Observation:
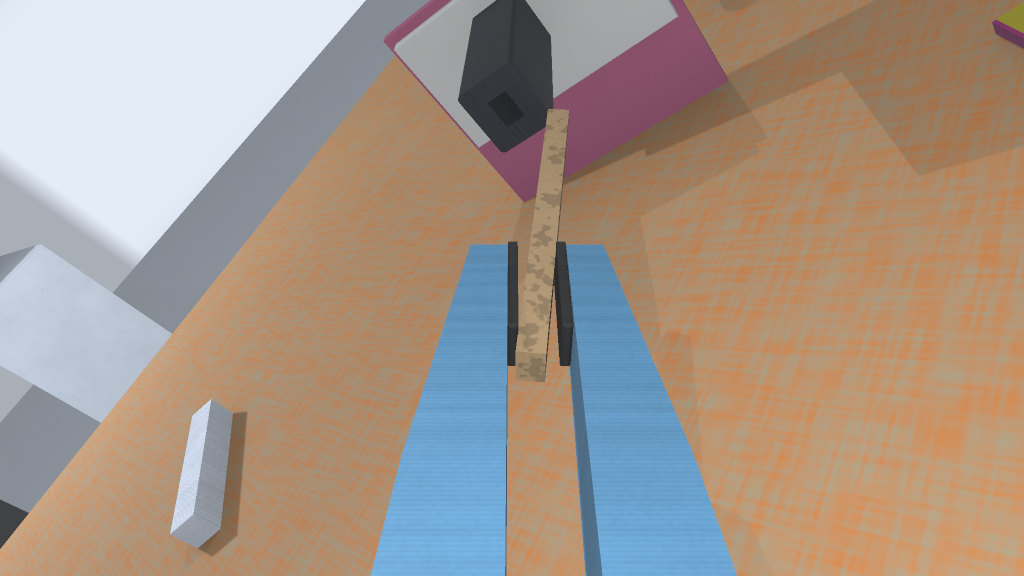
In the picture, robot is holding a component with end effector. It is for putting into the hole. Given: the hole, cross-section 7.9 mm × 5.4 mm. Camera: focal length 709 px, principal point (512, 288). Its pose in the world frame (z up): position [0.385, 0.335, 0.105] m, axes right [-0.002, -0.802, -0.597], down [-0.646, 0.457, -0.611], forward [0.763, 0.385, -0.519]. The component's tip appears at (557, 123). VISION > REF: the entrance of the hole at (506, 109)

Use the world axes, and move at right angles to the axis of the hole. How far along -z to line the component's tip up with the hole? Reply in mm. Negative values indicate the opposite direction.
-6.5
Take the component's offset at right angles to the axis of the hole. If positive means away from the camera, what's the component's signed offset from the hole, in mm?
-1.0 mm
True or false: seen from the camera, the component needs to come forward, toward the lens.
False
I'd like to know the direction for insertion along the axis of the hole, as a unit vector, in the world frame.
[1.00, -0.03, 0.00]
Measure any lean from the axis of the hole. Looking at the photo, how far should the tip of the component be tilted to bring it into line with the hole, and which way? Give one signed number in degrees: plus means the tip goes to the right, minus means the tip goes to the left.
-5°
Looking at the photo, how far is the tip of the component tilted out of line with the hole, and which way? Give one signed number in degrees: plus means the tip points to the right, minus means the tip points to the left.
5°
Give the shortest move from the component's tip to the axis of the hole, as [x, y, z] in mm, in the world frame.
[0.4, 10.6, 6.5]
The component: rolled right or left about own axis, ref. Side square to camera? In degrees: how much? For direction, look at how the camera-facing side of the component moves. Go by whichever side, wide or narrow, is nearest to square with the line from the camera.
3° left
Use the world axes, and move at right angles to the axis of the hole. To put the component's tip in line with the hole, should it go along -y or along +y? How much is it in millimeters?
10.6 mm +y
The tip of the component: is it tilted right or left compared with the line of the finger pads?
Right
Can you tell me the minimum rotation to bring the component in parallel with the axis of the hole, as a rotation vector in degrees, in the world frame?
[0, 0, 6]
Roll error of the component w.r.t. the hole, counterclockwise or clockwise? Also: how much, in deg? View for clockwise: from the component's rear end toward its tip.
37° clockwise
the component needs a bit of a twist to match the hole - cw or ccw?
ccw
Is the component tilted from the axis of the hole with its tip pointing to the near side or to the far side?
Near side
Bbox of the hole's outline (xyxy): [487, 91, 524, 127]
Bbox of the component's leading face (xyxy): [547, 108, 569, 137]
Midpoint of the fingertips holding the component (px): (536, 261)
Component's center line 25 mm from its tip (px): (550, 187)
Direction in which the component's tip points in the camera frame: [0.11, -0.70, 0.70]
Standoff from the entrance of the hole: 8.4 mm
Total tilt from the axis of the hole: 6°
